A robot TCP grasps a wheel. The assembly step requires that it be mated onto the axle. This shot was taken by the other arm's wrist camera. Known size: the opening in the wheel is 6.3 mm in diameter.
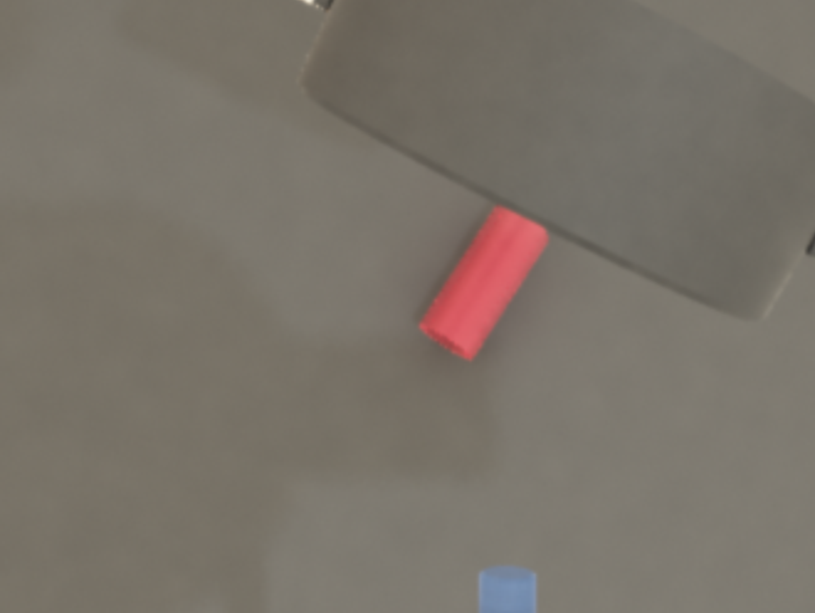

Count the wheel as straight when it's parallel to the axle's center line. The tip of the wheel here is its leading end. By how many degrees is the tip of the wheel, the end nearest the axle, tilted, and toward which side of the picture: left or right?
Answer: 27° to the left
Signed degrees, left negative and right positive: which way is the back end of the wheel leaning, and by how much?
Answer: +27°
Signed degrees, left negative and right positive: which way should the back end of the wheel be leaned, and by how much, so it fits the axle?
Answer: -27°
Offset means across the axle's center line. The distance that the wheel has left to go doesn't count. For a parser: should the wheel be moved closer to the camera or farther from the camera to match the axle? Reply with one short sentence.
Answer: It should be moved closer to the camera.
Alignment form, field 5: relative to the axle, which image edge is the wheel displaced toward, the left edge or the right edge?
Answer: Right edge
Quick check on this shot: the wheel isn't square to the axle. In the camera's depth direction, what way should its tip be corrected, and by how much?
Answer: Toward the camera, 6°
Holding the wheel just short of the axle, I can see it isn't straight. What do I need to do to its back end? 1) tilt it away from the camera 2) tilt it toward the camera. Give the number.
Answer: 1
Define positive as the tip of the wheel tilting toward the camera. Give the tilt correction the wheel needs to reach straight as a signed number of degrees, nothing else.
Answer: 6
